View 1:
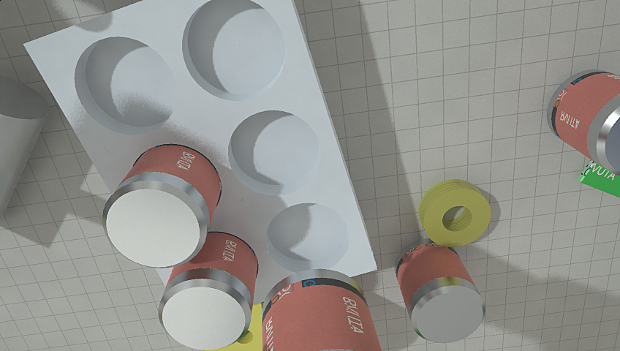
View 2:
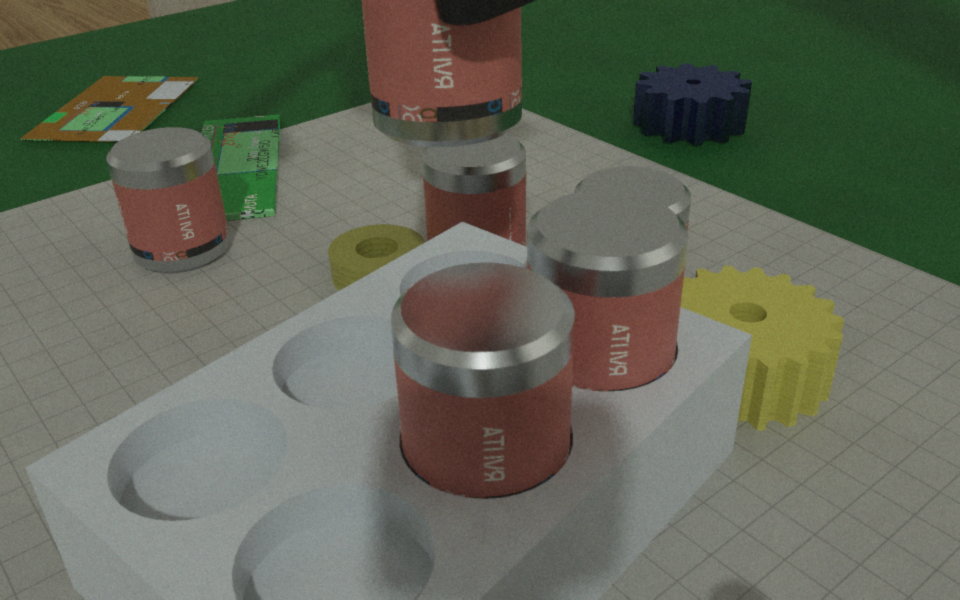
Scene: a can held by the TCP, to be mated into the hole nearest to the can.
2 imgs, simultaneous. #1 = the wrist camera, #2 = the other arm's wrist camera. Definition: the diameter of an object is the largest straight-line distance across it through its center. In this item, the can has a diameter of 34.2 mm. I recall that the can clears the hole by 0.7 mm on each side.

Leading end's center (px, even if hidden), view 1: (313, 306)
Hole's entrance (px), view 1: (307, 239)
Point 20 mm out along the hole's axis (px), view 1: (309, 269)
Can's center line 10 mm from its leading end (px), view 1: (317, 329)
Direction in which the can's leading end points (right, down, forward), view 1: [-0.11, -0.46, 0.88]
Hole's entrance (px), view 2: (468, 285)
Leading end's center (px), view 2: (448, 125)
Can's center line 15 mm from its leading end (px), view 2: (444, 60)
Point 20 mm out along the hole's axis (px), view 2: (465, 216)
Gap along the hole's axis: 44 mm
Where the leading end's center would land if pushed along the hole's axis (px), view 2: (455, 287)
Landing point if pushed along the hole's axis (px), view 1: (309, 233)
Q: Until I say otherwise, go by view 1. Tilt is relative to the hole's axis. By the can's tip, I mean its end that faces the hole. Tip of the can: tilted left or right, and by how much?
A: Left by 4°
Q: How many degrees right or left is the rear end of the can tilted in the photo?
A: 4° right.
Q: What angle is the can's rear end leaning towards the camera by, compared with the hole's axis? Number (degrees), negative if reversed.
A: -2
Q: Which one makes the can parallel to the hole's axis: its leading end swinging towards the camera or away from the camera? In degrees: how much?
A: 2 degrees away
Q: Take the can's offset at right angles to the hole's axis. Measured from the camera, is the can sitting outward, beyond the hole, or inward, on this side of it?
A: Inward
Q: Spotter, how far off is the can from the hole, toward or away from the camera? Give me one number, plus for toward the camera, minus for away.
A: +3 mm
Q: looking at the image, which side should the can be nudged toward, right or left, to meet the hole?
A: left
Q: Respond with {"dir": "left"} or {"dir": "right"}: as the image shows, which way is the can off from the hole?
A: {"dir": "right"}
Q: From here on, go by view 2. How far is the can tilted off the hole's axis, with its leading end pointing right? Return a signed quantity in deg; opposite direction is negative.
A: 0
